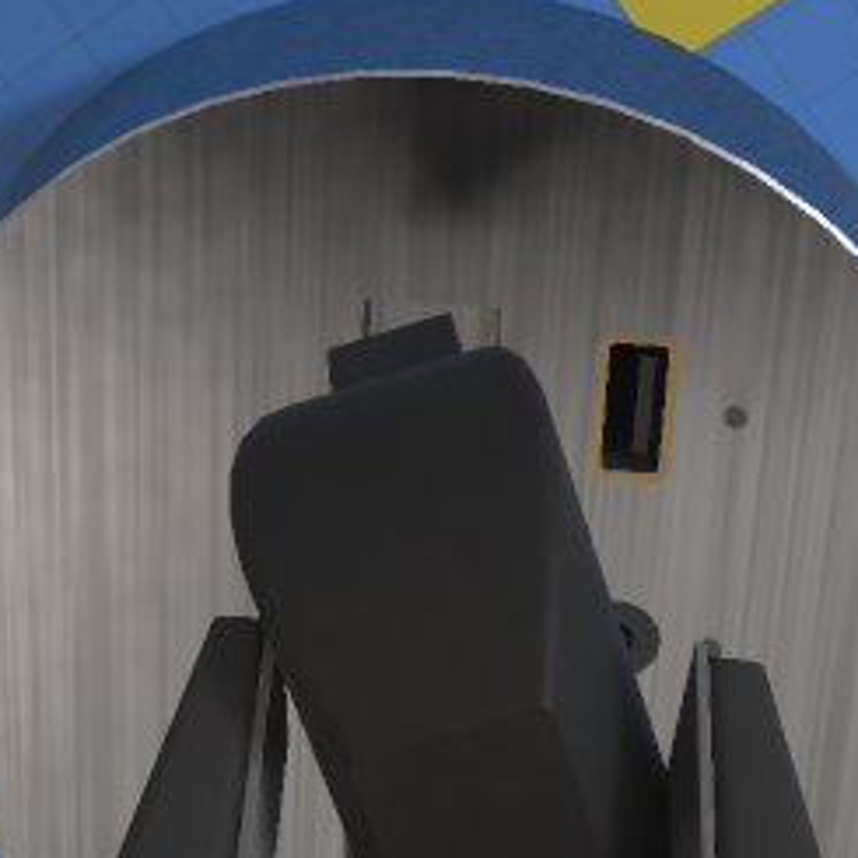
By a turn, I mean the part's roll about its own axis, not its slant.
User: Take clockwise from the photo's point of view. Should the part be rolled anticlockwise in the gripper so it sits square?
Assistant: No
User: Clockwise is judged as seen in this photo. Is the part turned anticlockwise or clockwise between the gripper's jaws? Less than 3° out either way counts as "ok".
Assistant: Anticlockwise
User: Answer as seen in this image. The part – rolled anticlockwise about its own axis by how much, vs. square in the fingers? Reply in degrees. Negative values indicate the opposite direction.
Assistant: +19
